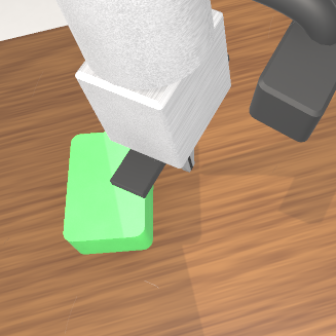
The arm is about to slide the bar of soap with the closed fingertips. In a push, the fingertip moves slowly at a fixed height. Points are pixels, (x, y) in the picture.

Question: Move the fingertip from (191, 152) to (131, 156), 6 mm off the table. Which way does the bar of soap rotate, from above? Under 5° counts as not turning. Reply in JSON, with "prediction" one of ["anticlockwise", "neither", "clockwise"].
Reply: {"prediction": "anticlockwise"}

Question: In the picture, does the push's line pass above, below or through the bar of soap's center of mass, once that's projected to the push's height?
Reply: Above it

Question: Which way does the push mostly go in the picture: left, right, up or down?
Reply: left
